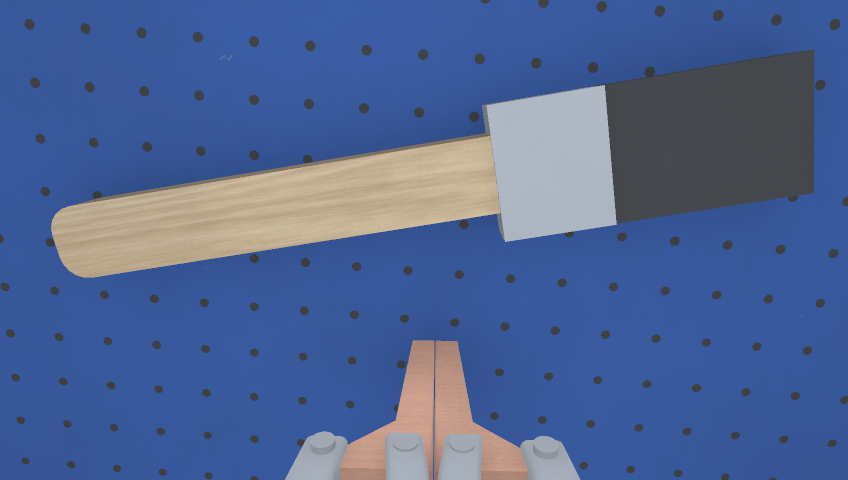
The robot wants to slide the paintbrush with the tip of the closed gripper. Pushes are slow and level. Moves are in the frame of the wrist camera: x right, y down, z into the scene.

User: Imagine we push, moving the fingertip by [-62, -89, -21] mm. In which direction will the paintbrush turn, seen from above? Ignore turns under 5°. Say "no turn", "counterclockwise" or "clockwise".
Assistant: clockwise
